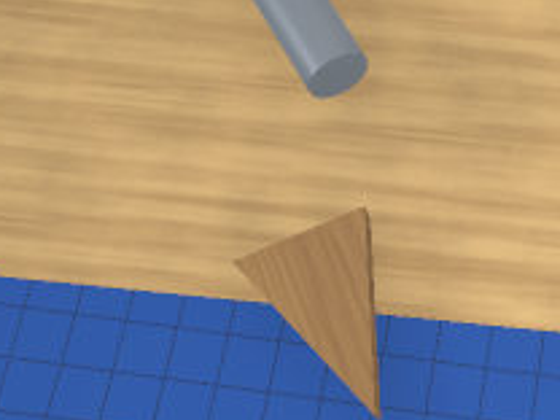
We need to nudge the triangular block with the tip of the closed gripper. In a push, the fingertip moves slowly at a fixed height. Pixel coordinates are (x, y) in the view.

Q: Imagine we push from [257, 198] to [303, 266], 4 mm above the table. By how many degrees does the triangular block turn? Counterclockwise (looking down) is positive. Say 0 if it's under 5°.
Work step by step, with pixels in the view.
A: In the view, it goes mostly down.
The center of mass is at [327, 297].
The push's line passes through the center of mass.
Pushing down, through the center of mass, slides it with almost no turn.
Answer: 0
